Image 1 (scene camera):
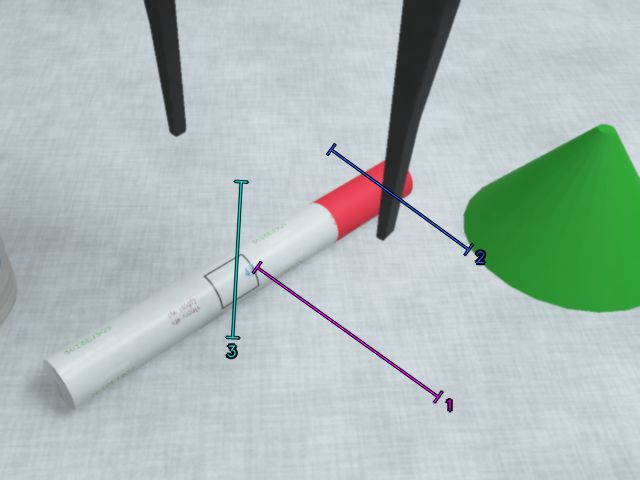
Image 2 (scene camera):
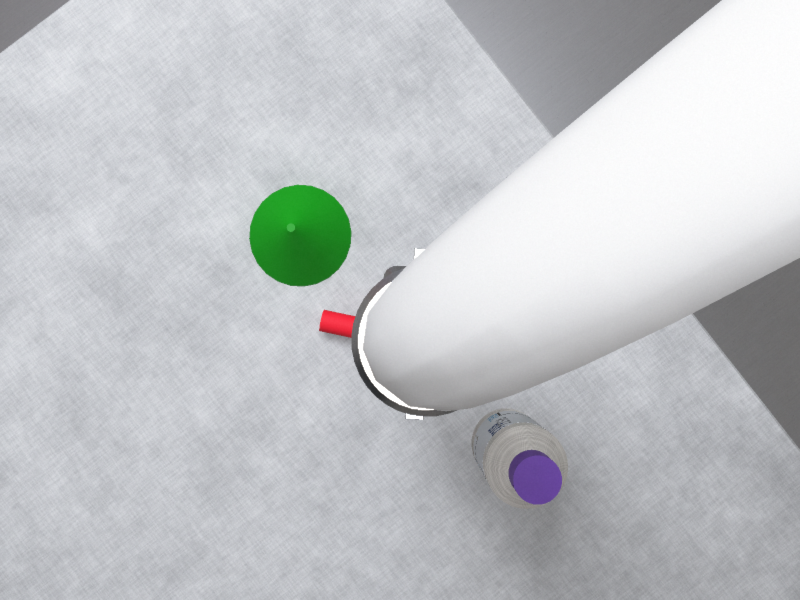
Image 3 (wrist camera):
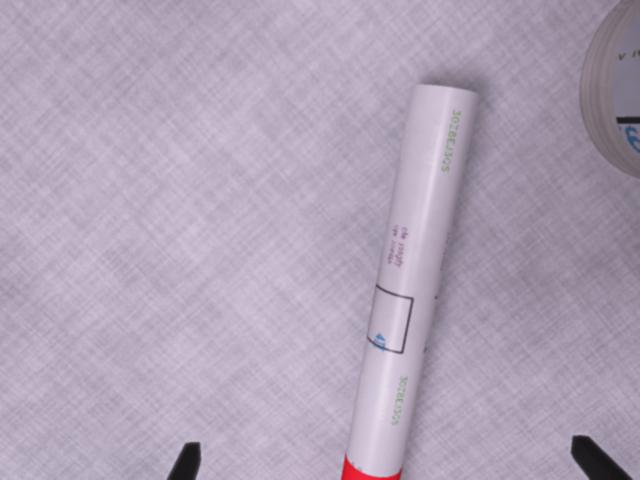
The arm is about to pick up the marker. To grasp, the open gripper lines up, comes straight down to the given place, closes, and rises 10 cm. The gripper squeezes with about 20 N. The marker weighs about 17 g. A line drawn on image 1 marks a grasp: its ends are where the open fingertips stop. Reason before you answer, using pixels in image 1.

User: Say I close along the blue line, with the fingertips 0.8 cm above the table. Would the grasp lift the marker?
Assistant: Open fingertips: (331, 149) and (468, 249)
Way in: clear.
The fingers overlap it by 0.9 cm from their tips.
Width at the pads: 1.5 cm
Once gripped, the pads press on it head-on.
Weight: about 17 g
Center of mass: (256, 263), 6.2 cm horizontally from the middle of where it's gripped
The pads can hold that.
Answer: Yes
